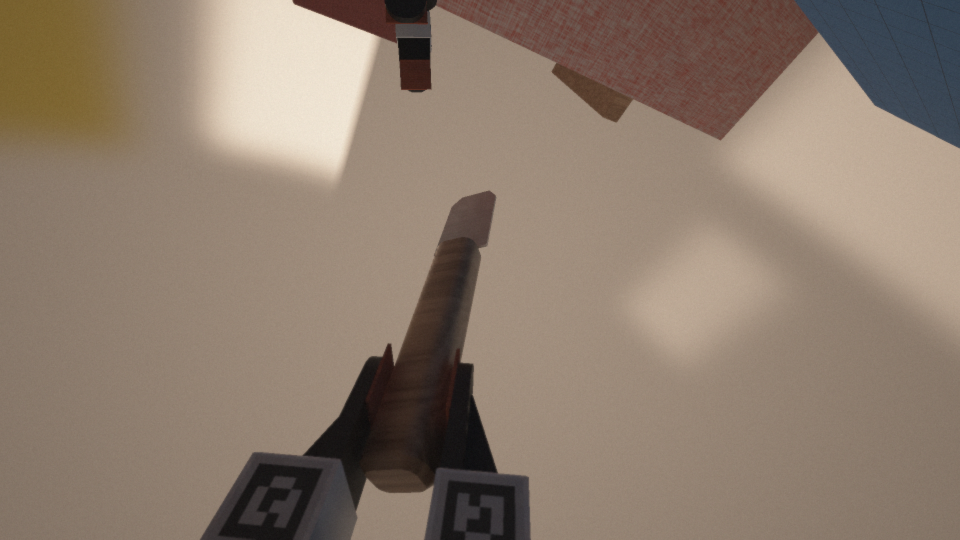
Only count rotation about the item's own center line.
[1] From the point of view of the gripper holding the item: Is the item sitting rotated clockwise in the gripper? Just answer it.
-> no
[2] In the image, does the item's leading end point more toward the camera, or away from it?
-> away
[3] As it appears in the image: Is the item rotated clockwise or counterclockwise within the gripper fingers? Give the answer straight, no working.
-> counterclockwise
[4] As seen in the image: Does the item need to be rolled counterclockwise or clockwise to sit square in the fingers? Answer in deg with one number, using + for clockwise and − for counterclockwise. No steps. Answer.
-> 20
